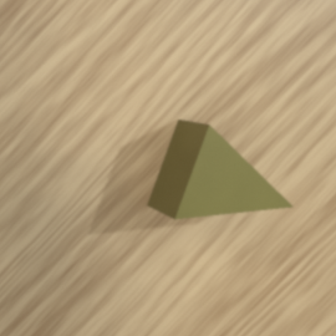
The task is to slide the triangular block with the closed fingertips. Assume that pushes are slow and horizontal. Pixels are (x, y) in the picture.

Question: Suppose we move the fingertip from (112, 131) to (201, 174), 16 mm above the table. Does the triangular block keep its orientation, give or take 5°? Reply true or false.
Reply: true
